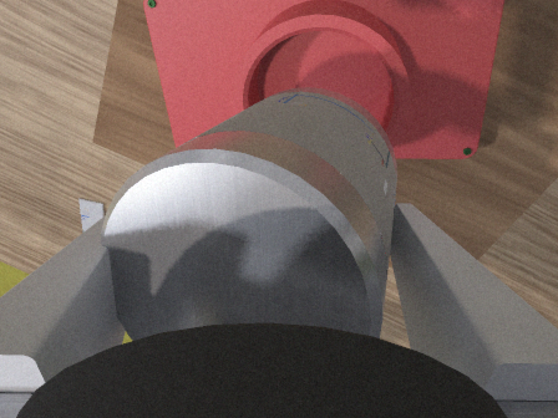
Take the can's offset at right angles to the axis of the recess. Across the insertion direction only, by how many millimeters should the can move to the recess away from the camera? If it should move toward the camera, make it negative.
-6 mm
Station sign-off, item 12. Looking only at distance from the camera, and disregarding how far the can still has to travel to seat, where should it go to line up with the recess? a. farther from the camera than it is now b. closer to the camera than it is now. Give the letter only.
b
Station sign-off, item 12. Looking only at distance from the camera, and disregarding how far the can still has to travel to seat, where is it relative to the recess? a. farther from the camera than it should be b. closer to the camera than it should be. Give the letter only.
a
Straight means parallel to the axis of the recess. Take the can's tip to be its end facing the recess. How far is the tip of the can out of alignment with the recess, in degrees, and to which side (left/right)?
10 degrees, right
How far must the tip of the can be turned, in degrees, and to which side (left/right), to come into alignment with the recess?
10 degrees, left
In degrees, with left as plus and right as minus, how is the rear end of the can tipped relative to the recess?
+10°
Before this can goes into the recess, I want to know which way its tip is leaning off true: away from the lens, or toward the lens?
Away from the lens
